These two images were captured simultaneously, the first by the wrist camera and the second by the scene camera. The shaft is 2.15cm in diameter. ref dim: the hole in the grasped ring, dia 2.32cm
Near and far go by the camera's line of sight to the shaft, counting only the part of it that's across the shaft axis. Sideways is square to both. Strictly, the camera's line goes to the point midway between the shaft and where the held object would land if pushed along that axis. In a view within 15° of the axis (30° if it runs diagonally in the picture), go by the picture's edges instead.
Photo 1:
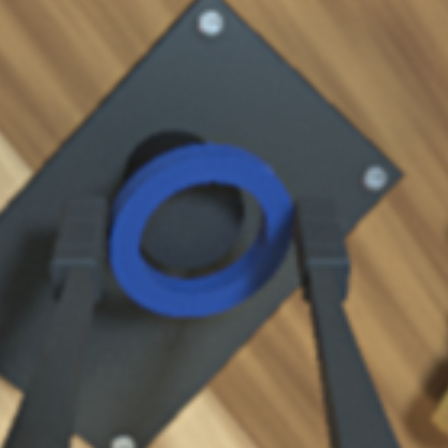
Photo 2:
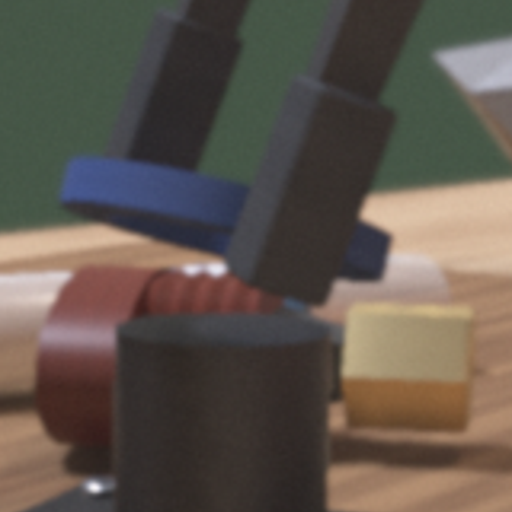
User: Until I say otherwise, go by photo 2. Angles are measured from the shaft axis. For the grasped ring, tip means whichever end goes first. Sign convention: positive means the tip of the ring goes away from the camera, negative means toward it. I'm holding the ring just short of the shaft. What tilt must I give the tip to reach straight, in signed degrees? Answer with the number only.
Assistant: 12

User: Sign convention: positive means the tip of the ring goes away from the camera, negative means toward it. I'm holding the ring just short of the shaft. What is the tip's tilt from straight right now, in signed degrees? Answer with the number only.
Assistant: -12

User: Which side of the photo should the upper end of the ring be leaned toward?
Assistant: The left.
